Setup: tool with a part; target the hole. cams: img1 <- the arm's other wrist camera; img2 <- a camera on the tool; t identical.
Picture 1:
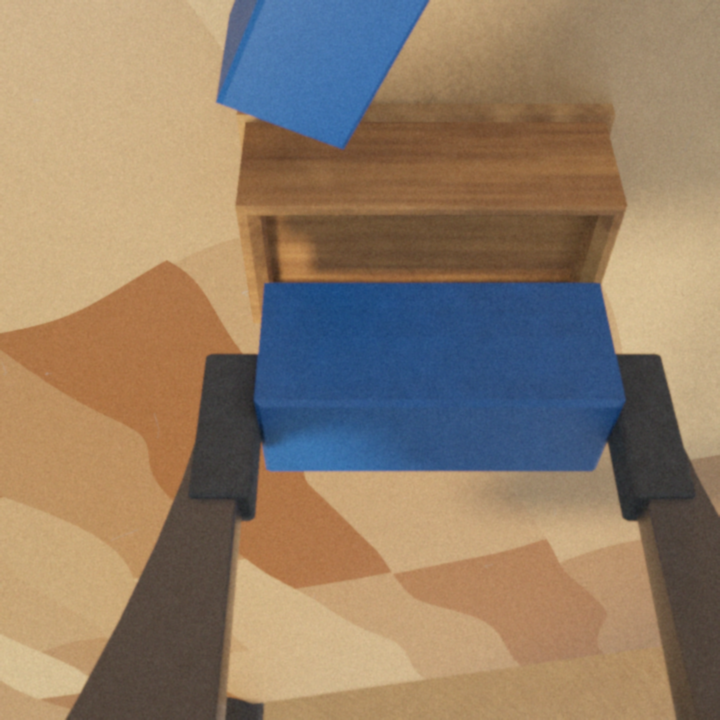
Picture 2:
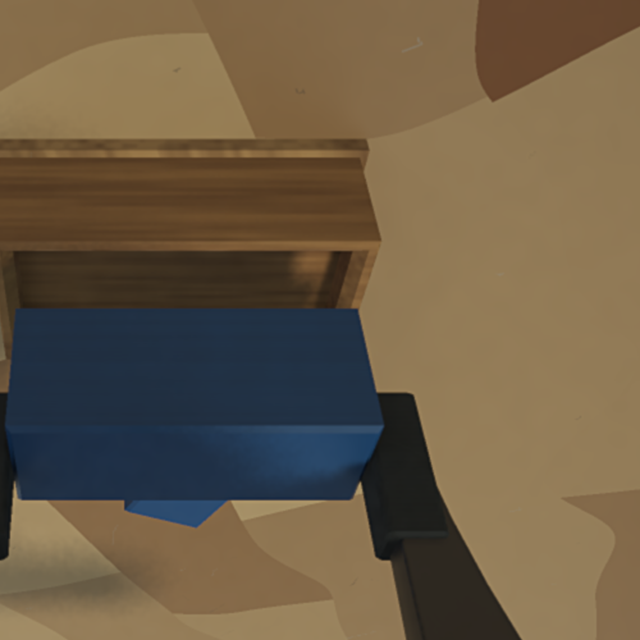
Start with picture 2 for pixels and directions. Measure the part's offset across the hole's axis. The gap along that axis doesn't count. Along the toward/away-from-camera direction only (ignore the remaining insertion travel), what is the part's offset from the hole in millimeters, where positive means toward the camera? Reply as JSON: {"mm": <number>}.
{"mm": 1.2}
